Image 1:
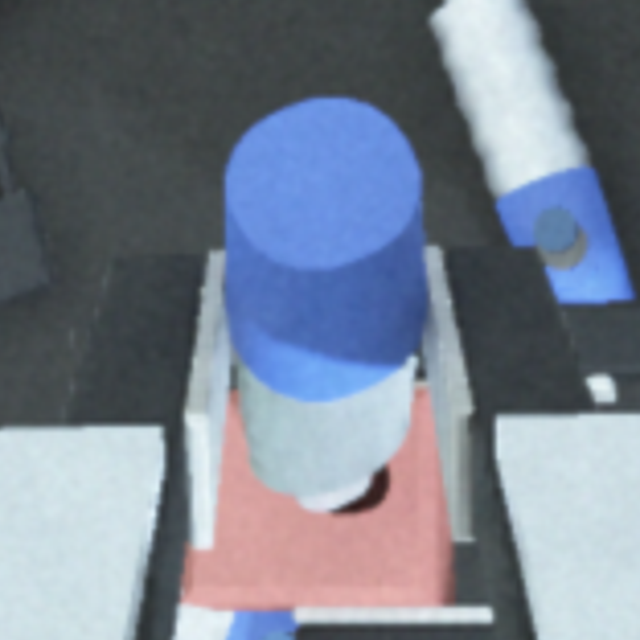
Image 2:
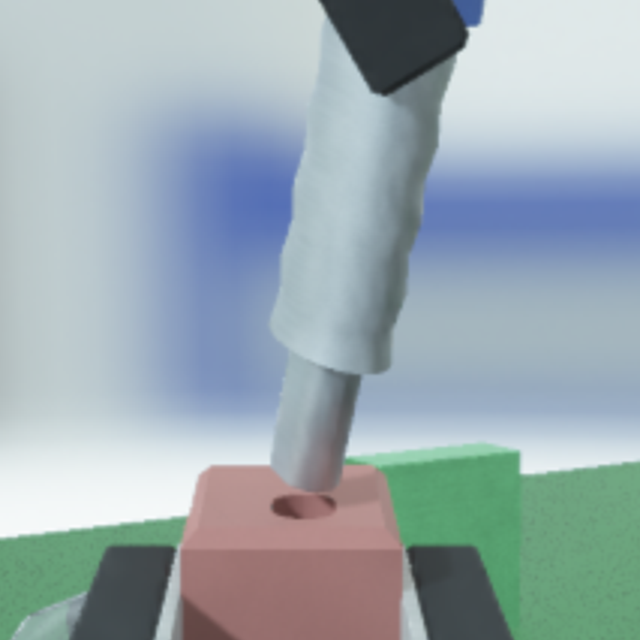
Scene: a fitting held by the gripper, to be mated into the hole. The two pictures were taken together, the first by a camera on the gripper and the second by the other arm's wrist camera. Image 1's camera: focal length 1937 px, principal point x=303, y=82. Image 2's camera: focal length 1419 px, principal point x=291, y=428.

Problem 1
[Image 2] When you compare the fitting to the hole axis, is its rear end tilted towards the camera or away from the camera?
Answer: Towards

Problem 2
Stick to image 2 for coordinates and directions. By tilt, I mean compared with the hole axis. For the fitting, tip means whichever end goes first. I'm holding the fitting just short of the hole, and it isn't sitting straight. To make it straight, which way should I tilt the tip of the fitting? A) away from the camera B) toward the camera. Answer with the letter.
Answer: B

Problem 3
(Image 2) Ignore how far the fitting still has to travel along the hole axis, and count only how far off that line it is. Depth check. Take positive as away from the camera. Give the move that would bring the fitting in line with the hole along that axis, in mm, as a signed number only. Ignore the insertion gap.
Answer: -1.4

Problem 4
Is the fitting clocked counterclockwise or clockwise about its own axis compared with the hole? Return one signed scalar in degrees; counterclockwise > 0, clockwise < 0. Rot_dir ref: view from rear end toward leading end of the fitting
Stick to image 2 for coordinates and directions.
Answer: 28

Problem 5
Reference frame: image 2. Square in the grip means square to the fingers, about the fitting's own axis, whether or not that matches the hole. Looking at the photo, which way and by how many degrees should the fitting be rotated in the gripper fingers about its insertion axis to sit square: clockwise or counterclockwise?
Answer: clockwise, 25°

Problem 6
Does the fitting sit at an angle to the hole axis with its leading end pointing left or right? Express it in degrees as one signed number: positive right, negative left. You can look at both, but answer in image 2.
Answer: -10

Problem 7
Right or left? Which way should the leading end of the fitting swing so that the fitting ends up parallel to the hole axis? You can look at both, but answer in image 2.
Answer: Right

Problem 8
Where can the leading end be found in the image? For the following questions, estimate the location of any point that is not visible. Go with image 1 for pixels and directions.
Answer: x=330, y=476

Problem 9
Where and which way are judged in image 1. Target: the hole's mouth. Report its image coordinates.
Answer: x=346, y=479

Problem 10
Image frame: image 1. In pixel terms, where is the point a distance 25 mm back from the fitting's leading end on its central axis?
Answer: x=329, y=416

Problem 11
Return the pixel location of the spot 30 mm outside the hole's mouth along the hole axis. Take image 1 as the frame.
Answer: x=302, y=451

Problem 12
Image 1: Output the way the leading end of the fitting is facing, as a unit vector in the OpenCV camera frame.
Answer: [0.02, 0.46, 0.89]

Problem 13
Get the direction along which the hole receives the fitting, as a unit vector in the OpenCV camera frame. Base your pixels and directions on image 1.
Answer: [0.20, 0.30, 0.93]

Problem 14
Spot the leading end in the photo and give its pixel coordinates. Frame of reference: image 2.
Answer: x=303, y=473

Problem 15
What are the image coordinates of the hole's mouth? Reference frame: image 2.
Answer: x=303, y=505

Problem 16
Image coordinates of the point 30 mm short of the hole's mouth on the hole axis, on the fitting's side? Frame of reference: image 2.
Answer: x=304, y=282

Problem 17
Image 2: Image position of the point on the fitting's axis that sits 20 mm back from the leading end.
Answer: x=330, y=335

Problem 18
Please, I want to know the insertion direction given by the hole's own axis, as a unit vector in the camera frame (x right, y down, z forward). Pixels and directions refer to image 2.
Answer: [0.00, 0.97, 0.24]

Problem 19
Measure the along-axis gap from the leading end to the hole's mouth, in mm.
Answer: 4.0

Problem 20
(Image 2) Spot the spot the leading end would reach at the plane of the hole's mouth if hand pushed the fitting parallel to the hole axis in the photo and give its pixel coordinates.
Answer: x=303, y=502

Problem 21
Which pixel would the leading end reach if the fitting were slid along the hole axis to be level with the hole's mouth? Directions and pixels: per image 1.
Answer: x=336, y=479
